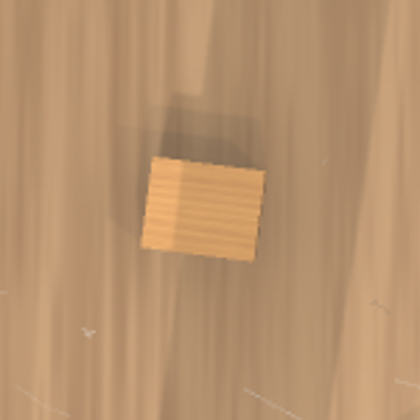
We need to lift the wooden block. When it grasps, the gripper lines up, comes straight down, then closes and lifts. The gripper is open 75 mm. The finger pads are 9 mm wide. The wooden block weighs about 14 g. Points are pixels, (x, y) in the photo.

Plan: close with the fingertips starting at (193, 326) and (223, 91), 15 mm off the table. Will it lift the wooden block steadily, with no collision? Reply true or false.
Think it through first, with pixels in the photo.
Way in: clear.
The fingers overlap it by 7 mm from their tips.
Width at the pads: 28 mm
Once gripped, the pads press on it head-on.
Weight: about 14 g
Center of mass: (204, 210), 1 mm horizontally from the middle of where it's gripped
The pads can hold that.
Answer: true
